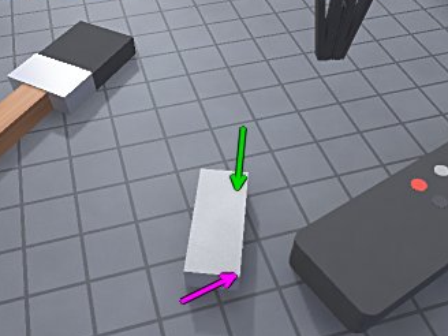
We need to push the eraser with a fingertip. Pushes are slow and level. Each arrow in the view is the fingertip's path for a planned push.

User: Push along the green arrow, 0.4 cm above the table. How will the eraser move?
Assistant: It slides along with almost no turn.
